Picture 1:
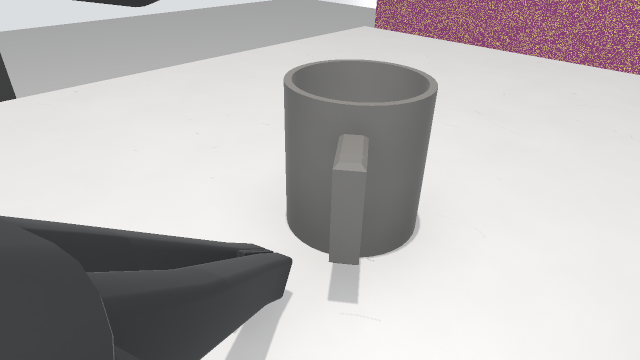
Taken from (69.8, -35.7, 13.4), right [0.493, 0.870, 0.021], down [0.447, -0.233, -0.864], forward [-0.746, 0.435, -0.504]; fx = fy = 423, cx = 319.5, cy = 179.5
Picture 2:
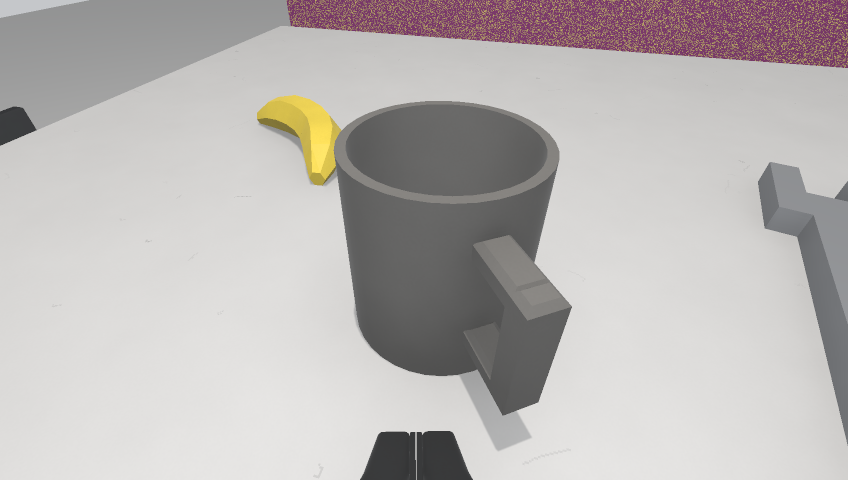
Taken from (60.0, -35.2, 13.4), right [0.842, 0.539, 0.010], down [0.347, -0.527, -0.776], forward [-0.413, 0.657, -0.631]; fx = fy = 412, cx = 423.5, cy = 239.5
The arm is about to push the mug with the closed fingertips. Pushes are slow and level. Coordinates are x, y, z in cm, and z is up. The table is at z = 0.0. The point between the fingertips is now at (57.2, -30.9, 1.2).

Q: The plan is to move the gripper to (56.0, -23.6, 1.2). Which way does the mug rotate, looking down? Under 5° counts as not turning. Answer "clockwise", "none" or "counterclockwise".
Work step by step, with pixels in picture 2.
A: The push goes from (416, 460) to (490, 289).
In picture 2, it goes mostly up.
The center of mass is at (447, 256). Projected to the push's height, it's at (444, 295).
The push's line passes right of the center of mass.
Pushing up, right of the center of mass, turns it counterclockwise.
Answer: counterclockwise

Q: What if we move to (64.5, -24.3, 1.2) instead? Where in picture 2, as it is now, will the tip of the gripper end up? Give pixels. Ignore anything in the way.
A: (725, 408)

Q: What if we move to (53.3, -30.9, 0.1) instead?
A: (321, 409)

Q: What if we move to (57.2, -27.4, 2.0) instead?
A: (475, 356)
